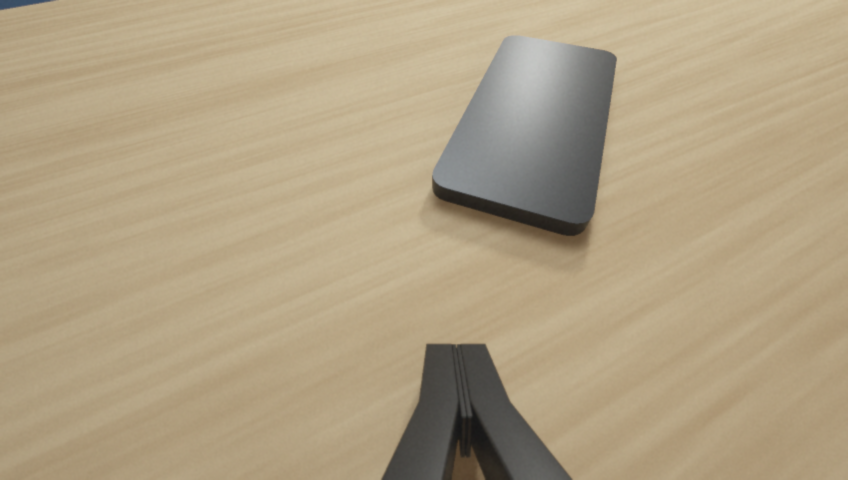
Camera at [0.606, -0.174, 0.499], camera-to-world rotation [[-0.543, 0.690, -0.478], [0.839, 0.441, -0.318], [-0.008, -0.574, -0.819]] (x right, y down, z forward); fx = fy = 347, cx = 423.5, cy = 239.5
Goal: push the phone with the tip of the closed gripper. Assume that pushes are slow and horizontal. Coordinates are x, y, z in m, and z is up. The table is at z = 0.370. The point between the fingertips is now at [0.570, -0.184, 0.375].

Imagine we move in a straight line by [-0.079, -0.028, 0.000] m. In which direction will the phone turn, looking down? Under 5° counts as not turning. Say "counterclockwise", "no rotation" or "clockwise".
no rotation
